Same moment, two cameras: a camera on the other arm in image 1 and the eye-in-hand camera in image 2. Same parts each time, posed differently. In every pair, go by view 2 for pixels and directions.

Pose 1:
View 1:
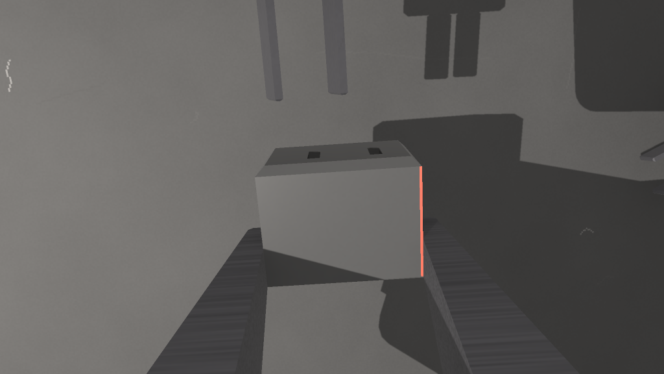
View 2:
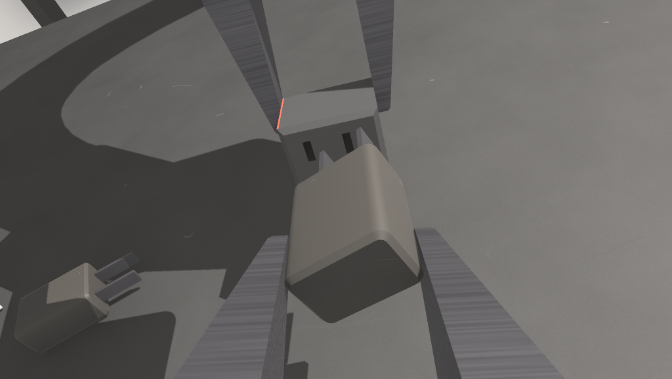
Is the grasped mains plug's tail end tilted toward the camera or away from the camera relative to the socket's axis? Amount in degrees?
0 degrees
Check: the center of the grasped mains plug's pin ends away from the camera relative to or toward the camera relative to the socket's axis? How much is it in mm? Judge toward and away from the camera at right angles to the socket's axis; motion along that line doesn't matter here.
toward, 7.0 mm
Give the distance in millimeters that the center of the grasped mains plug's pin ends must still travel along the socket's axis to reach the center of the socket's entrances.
12.3 mm

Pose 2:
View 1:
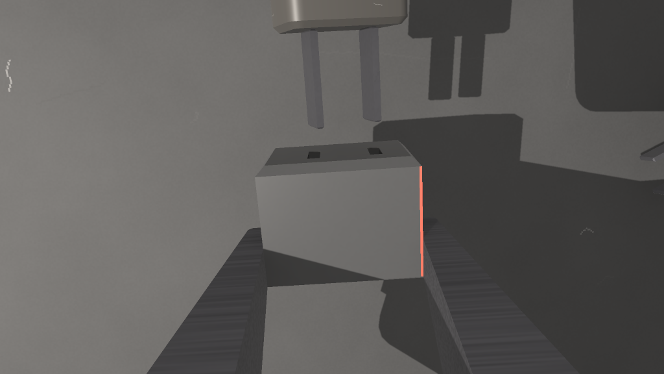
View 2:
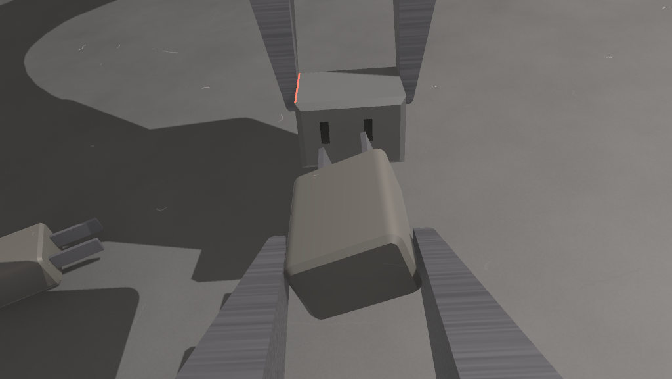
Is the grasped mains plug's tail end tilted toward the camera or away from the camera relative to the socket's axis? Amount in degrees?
0 degrees
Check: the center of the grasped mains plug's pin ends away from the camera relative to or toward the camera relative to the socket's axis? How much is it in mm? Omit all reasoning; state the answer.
away, 2.3 mm
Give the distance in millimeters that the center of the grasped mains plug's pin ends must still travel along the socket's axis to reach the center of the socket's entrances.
5.7 mm

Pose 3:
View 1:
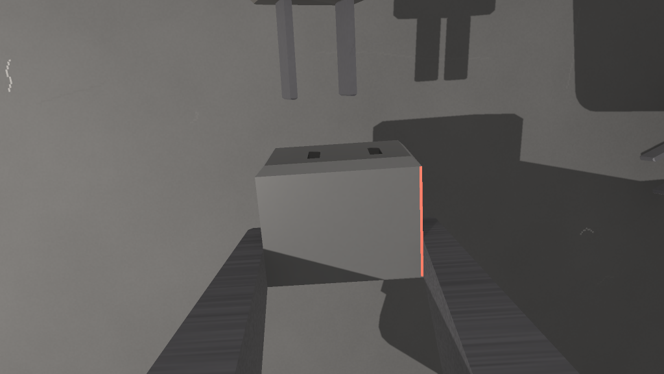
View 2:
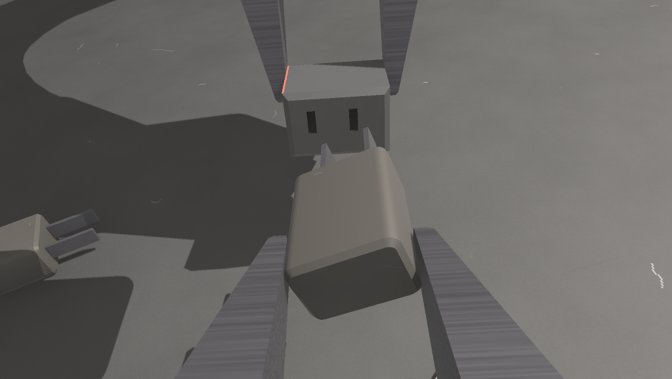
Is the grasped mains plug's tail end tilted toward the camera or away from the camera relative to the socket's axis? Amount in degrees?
away, 2 degrees
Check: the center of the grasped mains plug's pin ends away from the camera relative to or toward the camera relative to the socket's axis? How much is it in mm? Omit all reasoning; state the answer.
away, 1.7 mm
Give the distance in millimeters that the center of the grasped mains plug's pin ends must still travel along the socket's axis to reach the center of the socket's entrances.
11.5 mm

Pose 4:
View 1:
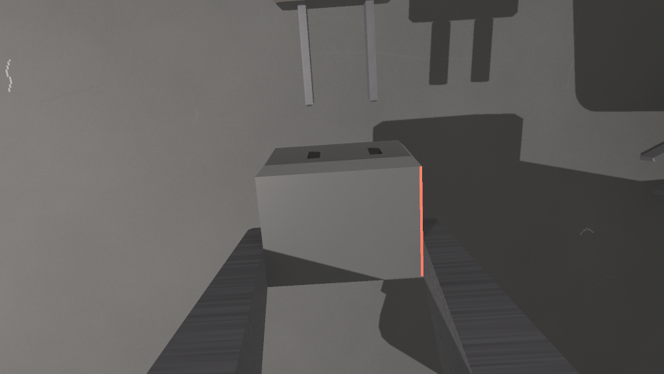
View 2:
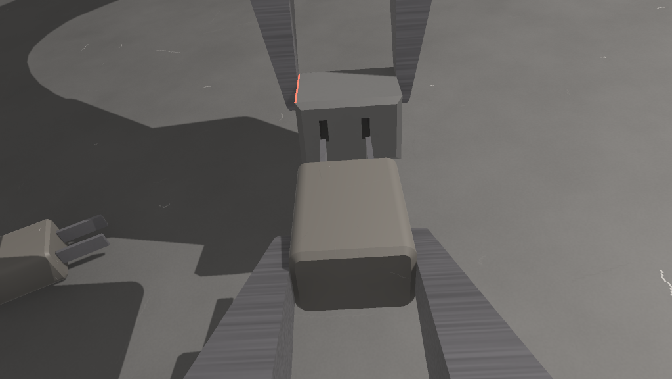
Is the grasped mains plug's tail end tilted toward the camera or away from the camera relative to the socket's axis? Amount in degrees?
0 degrees
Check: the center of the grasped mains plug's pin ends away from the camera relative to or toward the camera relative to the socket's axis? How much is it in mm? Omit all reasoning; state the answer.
0.0 mm
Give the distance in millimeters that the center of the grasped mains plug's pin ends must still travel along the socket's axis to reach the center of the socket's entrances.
10.3 mm

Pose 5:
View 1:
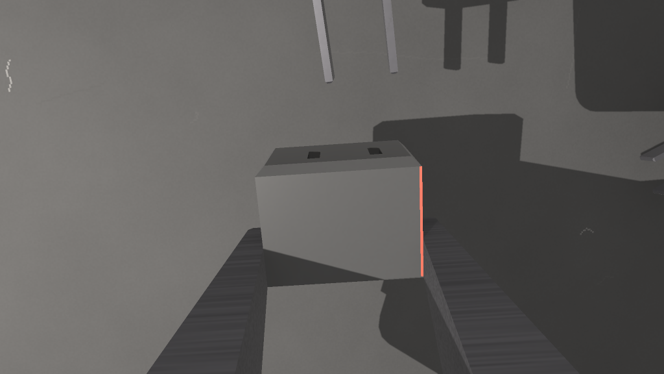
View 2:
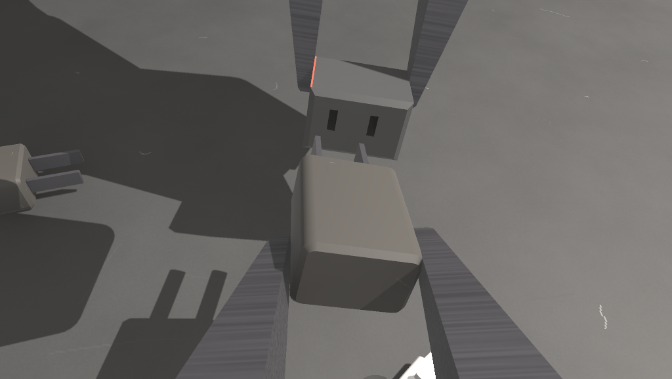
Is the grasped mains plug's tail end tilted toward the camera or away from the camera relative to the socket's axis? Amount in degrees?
toward, 4 degrees
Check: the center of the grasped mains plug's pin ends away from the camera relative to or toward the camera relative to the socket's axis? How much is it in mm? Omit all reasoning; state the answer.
toward, 0.5 mm
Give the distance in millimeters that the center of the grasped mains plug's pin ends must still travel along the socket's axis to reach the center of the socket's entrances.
15.2 mm
